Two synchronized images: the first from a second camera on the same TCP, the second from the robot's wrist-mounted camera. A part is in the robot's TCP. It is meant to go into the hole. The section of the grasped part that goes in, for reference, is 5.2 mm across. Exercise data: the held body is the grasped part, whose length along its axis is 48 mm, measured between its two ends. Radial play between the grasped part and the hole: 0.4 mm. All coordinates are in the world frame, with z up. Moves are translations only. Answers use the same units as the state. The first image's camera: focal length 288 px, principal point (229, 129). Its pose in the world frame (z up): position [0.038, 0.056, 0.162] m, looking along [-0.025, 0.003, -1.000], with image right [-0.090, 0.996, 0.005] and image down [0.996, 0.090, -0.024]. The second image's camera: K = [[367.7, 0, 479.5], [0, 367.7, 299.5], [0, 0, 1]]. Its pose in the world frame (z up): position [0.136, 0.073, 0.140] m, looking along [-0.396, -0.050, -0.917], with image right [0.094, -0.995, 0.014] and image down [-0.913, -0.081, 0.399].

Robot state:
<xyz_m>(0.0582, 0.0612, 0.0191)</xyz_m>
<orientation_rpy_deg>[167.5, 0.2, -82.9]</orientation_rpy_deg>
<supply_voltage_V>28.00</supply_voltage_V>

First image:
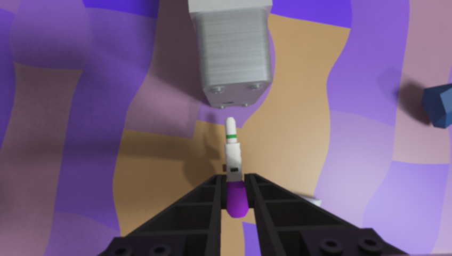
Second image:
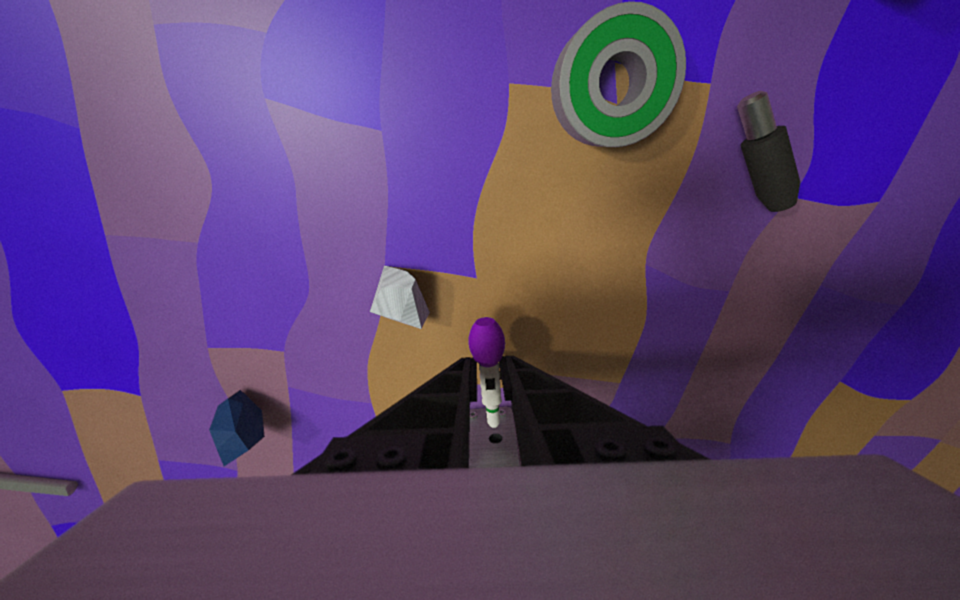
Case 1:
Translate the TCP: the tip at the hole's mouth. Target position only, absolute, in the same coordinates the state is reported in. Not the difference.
(0.0510, 0.0598, 0.0192)
